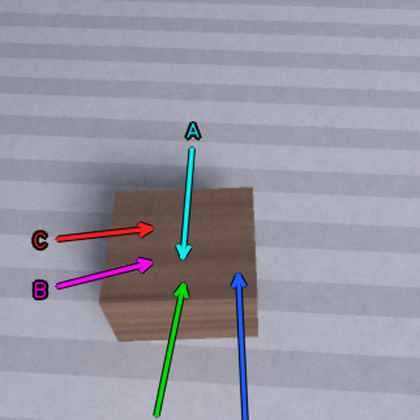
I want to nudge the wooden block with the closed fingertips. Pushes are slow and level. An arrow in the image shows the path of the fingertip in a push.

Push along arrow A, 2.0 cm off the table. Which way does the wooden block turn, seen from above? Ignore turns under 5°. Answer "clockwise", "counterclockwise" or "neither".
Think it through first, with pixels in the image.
The push goes from [192, 149] to [182, 257].
In the image, it goes mostly down.
The center of mass is at [186, 263]. Projected to the push's height, it's at [183, 251].
The push's line passes through the center of mass.
Pushing down, through the center of mass, slides it with almost no turn.
Answer: neither
